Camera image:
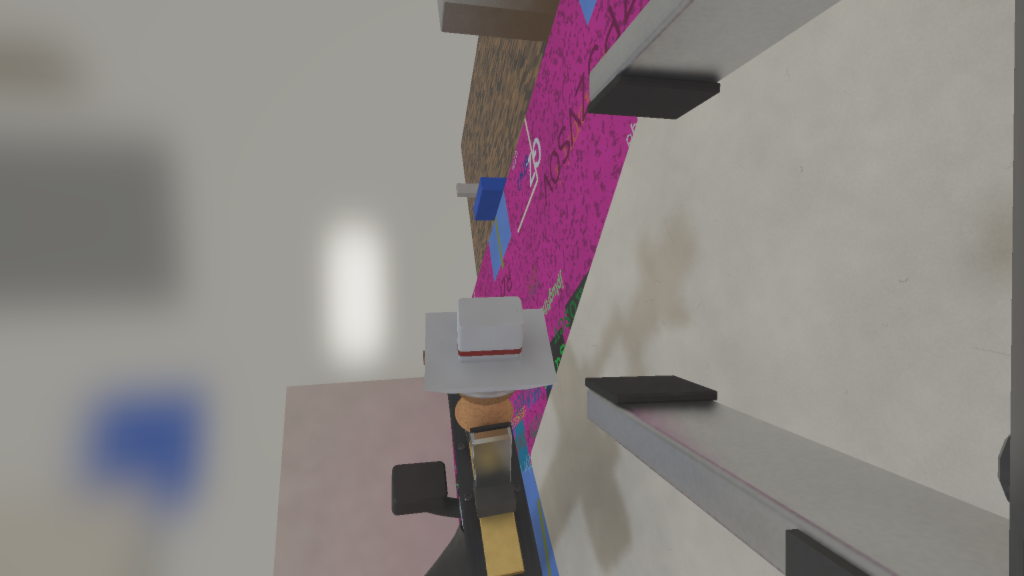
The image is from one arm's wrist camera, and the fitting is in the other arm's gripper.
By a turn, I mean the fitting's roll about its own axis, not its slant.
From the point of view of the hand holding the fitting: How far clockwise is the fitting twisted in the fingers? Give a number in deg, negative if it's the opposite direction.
-5

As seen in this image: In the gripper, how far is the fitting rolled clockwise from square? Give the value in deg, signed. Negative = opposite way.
+5

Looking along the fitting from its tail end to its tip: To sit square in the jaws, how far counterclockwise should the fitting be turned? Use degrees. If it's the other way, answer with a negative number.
-5

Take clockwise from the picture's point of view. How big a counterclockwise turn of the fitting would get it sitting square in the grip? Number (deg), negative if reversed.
+5
